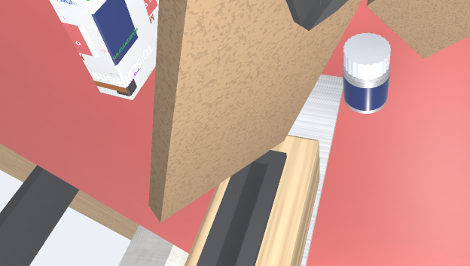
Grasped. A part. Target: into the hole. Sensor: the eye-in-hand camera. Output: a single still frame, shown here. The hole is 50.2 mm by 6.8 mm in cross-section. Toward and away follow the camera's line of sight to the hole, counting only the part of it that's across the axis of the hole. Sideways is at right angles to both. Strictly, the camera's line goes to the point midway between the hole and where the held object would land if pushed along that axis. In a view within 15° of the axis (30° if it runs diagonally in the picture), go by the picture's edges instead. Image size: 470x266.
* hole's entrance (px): (241, 217)
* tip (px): (224, 169)
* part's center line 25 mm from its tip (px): (238, 130)
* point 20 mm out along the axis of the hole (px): (232, 195)
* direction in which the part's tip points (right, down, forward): [-0.33, 0.61, 0.72]
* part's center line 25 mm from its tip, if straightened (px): (207, 126)
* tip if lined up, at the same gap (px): (224, 176)
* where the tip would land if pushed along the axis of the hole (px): (241, 211)
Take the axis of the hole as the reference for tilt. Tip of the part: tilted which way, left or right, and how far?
18.0° to the left
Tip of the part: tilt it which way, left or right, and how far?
18.0° to the right
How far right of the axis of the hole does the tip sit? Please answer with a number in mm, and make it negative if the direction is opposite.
0.9
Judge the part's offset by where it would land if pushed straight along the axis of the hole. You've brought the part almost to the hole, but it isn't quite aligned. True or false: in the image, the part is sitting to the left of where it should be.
False
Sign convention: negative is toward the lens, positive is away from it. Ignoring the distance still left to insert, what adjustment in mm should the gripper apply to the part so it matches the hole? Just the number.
-2.3
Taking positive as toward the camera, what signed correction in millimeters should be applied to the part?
+2.3 mm
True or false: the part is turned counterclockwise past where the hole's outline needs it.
False
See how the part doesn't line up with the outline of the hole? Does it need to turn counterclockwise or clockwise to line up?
counterclockwise
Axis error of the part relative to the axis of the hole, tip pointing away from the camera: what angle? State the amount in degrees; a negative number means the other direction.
10.1
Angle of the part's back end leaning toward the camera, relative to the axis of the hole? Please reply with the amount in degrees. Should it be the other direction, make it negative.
10.1
